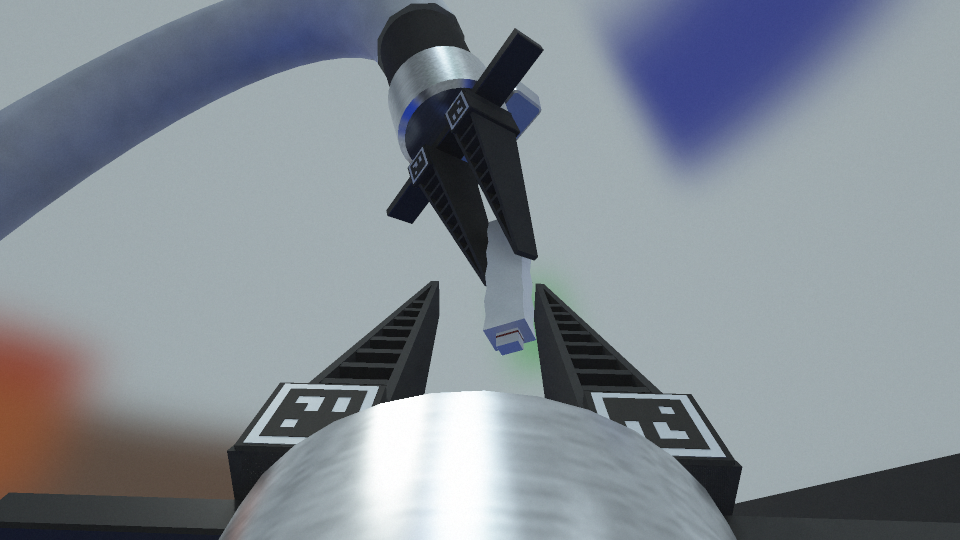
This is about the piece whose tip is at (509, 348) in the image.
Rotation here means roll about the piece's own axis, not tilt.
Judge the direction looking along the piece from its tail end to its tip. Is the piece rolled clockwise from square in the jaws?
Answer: No
